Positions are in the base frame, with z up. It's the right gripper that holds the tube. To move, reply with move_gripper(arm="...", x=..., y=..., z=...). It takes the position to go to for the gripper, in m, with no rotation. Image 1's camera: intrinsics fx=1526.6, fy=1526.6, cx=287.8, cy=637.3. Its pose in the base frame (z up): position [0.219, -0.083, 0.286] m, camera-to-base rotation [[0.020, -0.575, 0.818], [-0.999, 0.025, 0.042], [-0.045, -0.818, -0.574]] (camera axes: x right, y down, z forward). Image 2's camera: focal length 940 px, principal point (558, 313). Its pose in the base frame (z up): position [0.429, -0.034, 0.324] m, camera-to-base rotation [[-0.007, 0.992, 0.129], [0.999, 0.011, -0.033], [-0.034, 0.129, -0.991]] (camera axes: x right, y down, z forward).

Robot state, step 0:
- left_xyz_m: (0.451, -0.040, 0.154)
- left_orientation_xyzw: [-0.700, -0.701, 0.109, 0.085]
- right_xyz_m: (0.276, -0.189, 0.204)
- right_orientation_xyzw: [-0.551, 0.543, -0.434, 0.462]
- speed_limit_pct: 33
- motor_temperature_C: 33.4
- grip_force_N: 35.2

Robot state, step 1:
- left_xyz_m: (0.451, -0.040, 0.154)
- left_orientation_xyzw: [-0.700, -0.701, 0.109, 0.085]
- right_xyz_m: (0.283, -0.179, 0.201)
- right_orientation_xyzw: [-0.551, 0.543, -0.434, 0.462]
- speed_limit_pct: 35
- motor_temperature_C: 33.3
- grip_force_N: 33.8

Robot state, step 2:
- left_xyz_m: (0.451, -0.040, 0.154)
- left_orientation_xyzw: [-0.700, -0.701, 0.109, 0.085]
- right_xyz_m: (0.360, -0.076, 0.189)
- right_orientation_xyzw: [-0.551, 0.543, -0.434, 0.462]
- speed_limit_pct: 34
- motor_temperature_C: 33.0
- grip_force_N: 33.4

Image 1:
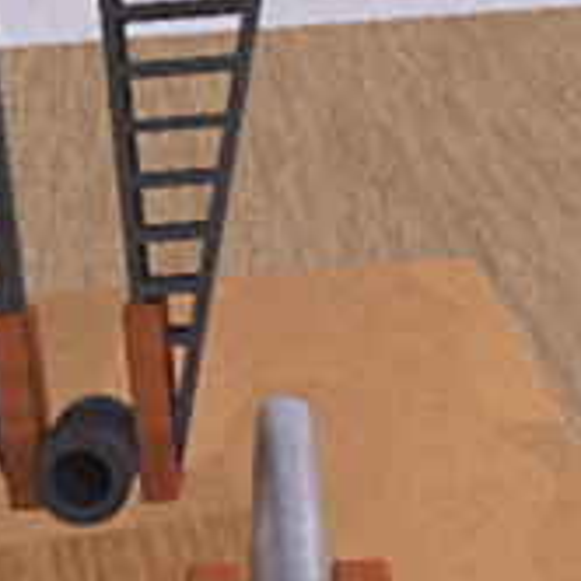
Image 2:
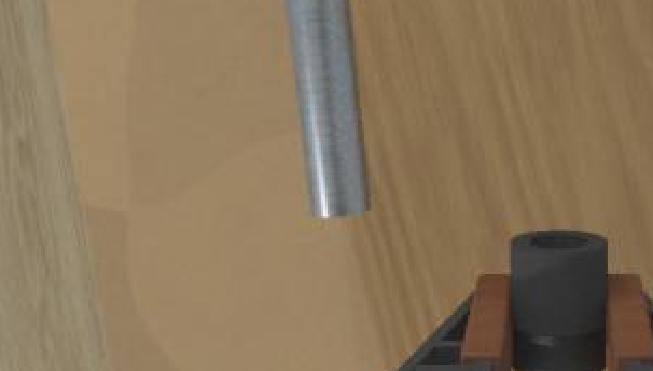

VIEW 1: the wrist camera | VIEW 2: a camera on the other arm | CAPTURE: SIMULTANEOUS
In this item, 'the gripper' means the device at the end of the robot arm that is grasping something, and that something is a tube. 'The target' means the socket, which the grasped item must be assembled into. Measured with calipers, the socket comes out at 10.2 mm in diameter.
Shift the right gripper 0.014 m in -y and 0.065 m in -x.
move_gripper(arm="right", x=0.295, y=-0.090, z=0.189)

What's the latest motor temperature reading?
33.0 C

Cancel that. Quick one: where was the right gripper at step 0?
(0.276, -0.189, 0.204)
